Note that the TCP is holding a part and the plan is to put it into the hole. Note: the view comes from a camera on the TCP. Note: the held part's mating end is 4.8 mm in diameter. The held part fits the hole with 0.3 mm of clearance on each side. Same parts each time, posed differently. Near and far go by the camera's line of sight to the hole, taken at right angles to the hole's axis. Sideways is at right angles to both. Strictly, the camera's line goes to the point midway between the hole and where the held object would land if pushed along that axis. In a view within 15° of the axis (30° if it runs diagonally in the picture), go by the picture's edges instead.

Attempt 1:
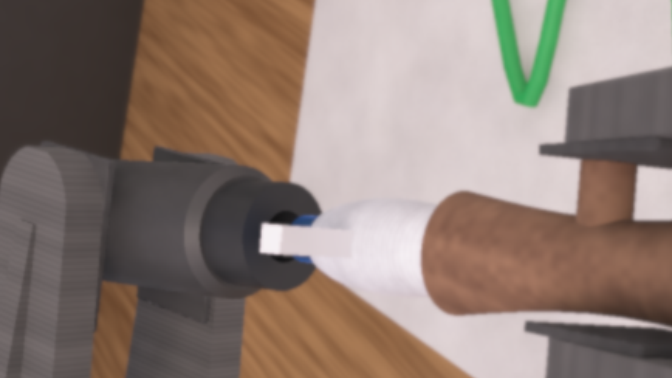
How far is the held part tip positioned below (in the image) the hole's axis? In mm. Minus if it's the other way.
0.0
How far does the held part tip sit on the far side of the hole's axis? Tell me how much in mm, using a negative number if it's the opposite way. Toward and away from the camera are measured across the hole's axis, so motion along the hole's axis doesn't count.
0.0
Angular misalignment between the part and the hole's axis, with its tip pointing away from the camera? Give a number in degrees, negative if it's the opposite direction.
0
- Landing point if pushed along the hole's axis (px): (285, 236)

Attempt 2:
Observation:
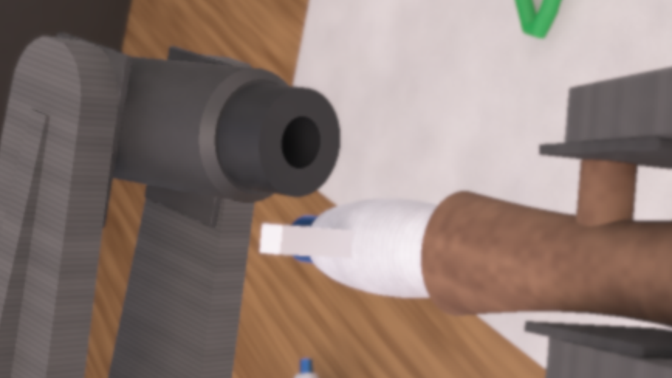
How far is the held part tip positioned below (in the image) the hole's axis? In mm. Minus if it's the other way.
+9.7
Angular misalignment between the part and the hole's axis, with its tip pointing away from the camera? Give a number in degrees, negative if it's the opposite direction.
+1
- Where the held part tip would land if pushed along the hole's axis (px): (289, 235)

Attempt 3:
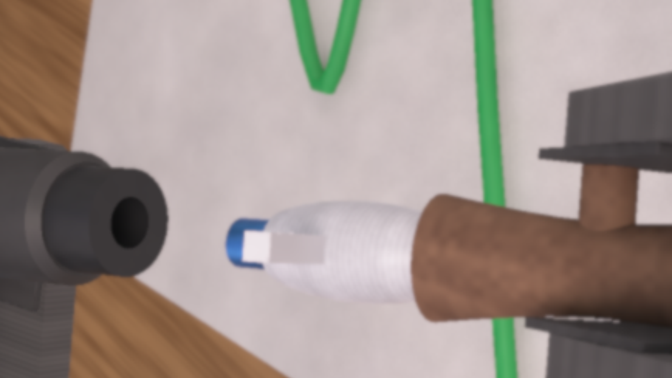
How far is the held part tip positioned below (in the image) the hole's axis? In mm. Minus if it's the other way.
+1.0
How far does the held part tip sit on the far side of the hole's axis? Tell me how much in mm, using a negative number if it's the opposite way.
-3.2
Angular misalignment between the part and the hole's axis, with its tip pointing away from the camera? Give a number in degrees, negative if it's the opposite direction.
-6
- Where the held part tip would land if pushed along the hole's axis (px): (106, 231)

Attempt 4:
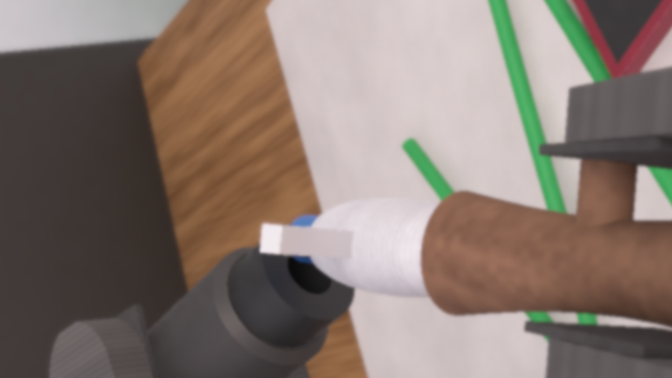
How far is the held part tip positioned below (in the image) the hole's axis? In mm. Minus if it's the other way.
-2.9
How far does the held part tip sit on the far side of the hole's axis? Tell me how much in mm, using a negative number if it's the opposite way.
-0.7
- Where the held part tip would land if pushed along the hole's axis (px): (287, 253)

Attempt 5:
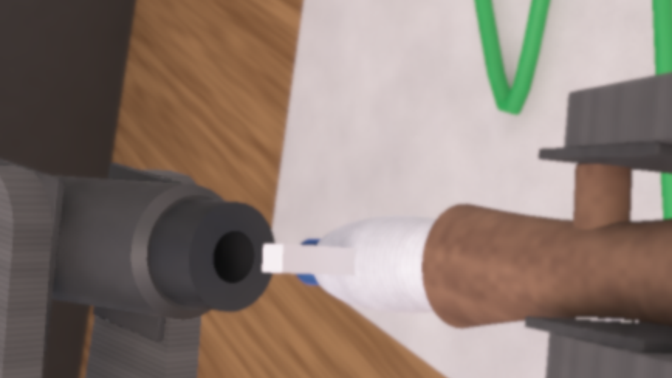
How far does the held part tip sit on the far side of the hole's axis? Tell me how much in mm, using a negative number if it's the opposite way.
+5.1
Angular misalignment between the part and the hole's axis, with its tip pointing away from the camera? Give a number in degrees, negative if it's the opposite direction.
+2
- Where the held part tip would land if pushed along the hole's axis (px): (271, 257)

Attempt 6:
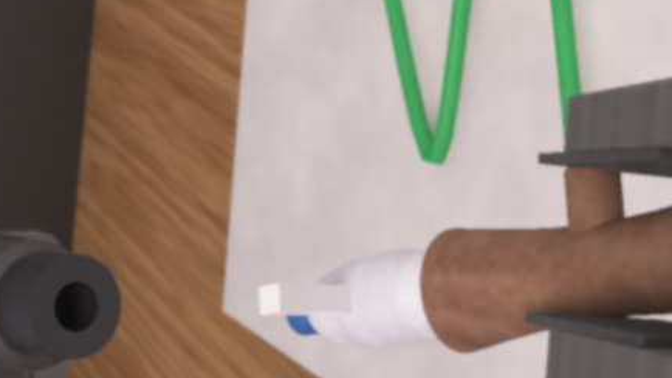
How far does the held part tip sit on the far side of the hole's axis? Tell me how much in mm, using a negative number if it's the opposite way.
+9.6
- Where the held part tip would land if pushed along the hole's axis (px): (150, 307)
